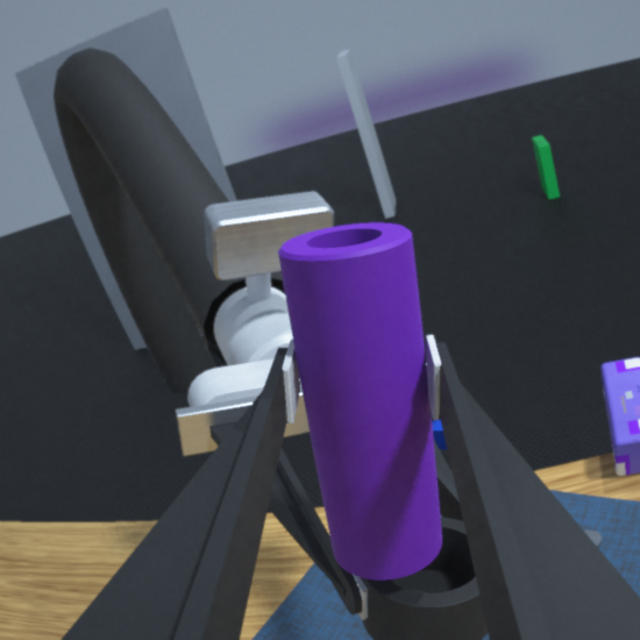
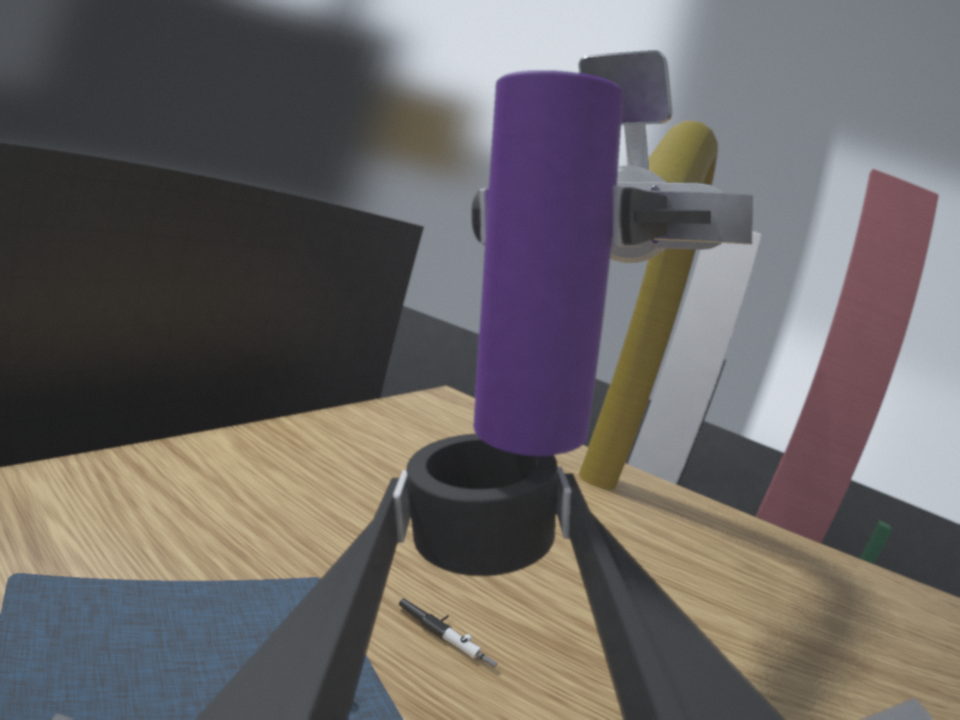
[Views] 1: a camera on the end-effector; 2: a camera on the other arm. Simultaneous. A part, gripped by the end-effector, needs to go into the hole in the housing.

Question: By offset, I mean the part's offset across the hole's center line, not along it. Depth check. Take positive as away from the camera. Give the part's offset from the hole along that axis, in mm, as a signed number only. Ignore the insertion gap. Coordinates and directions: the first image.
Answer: -5.5
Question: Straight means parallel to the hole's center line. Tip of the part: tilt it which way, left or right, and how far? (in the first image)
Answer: 6° to the left
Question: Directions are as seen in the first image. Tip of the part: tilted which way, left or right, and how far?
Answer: 6° to the right
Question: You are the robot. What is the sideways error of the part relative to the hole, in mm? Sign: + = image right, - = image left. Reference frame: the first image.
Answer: -13.8 mm
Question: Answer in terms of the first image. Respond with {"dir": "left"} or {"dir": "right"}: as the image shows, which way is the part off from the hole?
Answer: {"dir": "left"}
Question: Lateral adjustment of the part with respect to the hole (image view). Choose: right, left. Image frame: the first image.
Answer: Right
